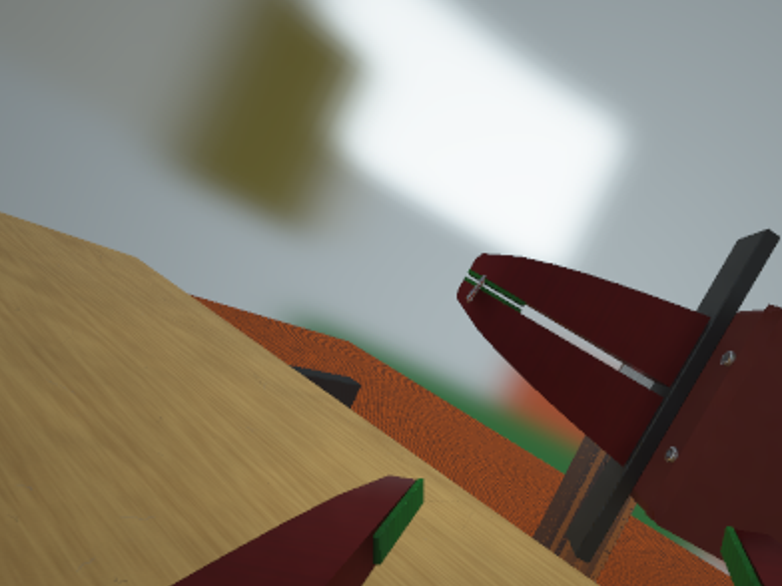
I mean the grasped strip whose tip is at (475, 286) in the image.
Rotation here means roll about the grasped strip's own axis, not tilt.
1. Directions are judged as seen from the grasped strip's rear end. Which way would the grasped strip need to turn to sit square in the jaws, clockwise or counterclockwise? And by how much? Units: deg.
Clockwise, 7.4°
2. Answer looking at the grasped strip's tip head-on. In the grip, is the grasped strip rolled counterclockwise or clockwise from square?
Clockwise
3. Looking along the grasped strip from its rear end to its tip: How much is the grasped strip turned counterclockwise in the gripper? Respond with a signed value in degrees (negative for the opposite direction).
7.4
